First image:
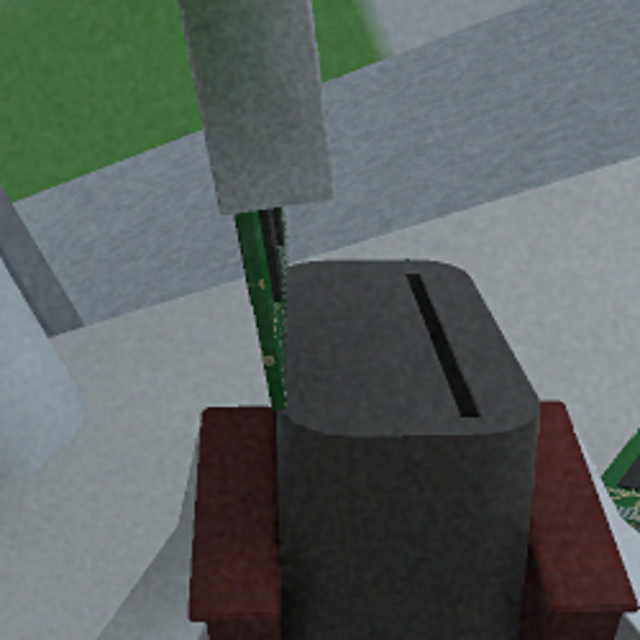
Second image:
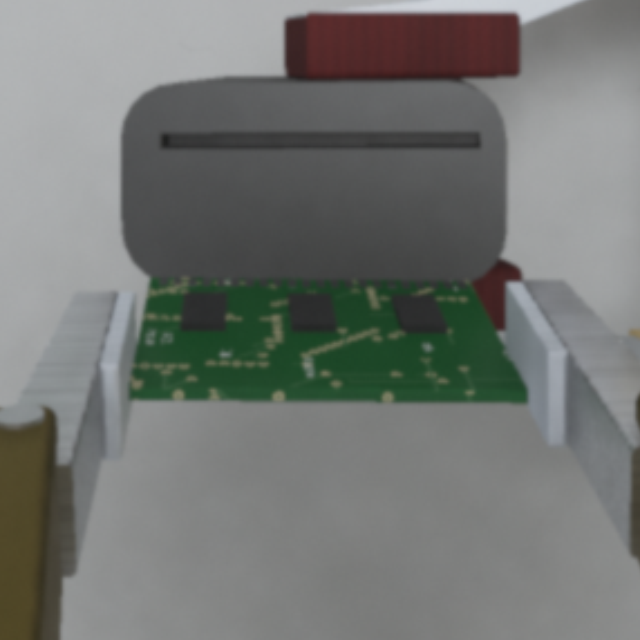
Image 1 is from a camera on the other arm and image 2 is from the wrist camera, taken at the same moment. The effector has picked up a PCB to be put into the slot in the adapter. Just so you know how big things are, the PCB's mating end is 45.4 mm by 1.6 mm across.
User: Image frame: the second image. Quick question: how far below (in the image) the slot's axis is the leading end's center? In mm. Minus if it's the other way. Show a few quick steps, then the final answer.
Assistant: Leading end at (310, 284), slot at (318, 140)
Gap along the axis ≈ 3.2 mm
Pushed straight in, it lands at (311, 280)
Its miss has a component of 140.1 px down in the image
Scale that way ≈ 6.92 px/mm
Offset = 140.1 / 6.92 = 20.2 mm
Answer: 20.2
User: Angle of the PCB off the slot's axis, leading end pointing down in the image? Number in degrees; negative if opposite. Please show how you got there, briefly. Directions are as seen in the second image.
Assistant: Leading end at (310, 284)
30 mm back along its center line: (322, 357)
If it were straight, that would be at (291, 323)
The difference has a component of 34.2 px down in the image
At about 8.21 px/mm, that's 34.2 / 8.21 = 4.2 mm
Its rear end leans asin(4.2 / 30) = 8° that way, so its leading end points up in the image
Answer: -8
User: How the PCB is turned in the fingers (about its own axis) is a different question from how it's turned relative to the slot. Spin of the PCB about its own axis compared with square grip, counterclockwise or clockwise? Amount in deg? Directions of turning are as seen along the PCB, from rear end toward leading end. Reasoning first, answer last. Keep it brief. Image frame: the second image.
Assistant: Across its leading end, its midline runs from (152, 282) to (466, 286)
Square in the fingers, that would run from (152, 288) to (466, 280)
So it's rolled about 2° clockwise
Answer: clockwise, 2°
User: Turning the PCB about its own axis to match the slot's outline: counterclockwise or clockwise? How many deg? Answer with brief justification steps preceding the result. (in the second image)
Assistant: Across its leading end, its midline runs from (152, 282) to (466, 286)
Matched to the slot, that would run from (152, 287) to (466, 280)
So it's rolled about 2° clockwise
Answer: counterclockwise, 2°
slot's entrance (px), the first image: (436, 332)
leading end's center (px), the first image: (281, 308)
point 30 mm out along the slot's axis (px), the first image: (448, 101)
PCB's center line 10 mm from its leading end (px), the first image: (269, 239)
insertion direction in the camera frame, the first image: [0.01, 0.93, 0.36]
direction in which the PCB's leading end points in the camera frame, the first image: [0.14, 0.87, 0.47]
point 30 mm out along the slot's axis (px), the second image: (301, 155)
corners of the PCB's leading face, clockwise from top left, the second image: (152, 277), (466, 280), (466, 291), (152, 287)
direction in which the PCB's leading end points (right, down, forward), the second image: [-0.03, -0.15, 0.99]
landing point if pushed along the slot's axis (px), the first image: (281, 331)
